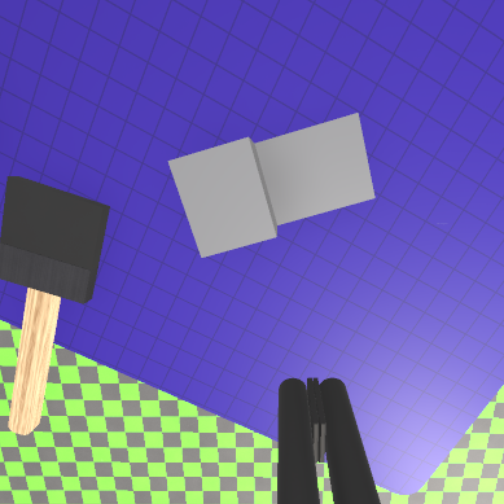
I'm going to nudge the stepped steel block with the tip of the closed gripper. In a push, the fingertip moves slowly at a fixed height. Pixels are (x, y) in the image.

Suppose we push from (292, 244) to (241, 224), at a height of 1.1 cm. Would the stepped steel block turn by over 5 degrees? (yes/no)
yes
